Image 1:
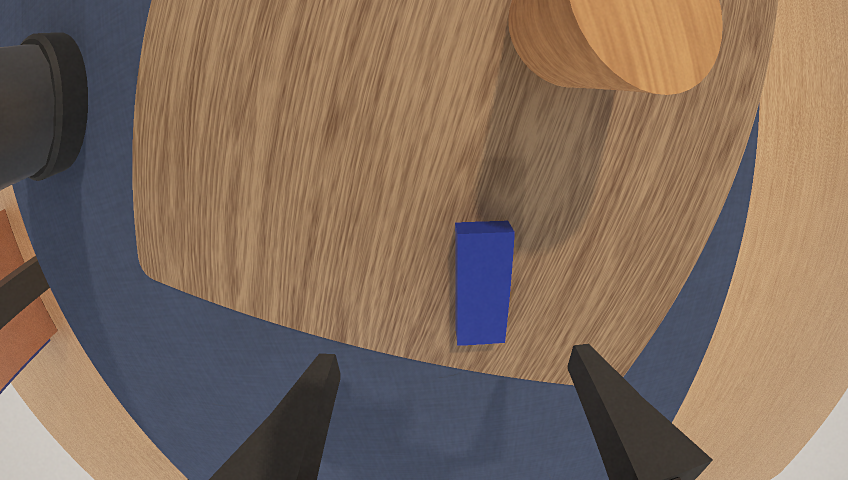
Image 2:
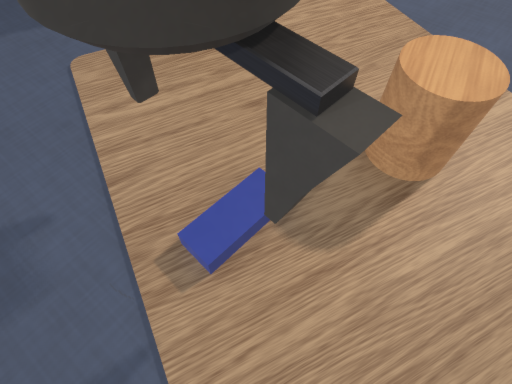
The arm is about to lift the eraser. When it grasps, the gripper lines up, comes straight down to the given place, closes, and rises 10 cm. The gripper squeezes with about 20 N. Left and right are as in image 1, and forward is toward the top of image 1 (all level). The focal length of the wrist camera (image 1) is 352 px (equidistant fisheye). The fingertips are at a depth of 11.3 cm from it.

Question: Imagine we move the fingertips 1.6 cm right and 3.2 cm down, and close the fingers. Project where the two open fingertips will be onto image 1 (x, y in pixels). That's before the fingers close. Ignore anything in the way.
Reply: (391, 312) and (579, 304)

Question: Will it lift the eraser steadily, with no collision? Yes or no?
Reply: No

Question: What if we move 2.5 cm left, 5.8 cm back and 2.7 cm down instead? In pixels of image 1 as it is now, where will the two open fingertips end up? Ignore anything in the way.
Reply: (318, 405) and (477, 406)

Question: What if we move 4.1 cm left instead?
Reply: (235, 355) and (455, 362)

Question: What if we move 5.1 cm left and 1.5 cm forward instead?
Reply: (202, 320) and (426, 327)
